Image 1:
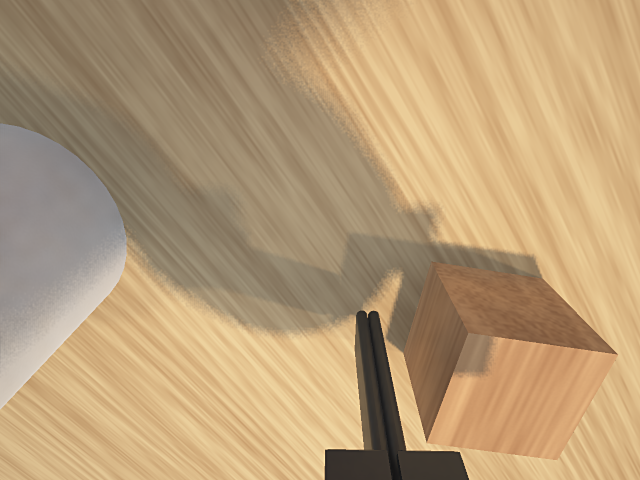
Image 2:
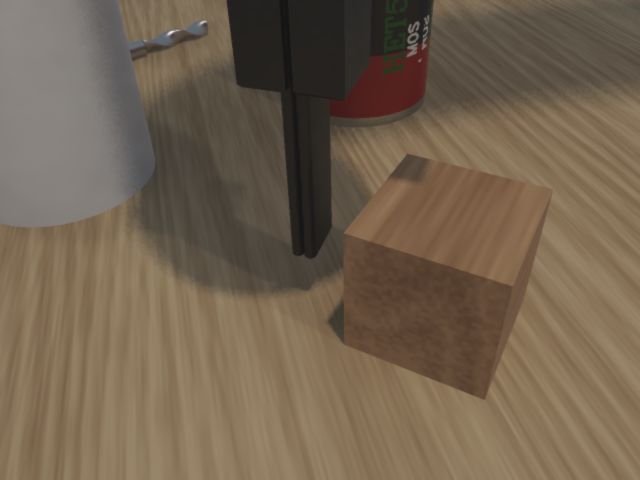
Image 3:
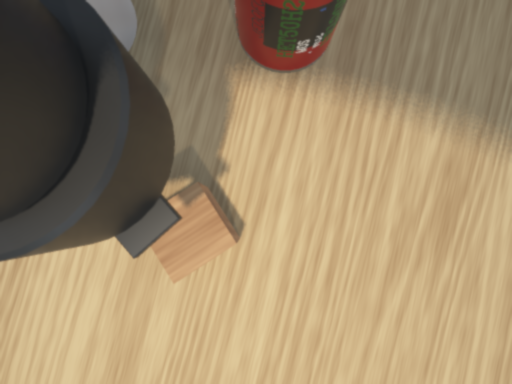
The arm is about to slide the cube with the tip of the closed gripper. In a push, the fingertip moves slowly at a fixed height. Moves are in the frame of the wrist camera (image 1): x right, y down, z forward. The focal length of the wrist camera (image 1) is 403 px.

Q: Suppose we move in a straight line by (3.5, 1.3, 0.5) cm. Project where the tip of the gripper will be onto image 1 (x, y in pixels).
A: (456, 362)

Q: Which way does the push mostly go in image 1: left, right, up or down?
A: right

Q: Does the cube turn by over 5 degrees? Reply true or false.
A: true

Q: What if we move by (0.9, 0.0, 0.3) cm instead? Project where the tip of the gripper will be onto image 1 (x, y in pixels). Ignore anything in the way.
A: (389, 329)

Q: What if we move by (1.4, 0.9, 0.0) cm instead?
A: (402, 356)
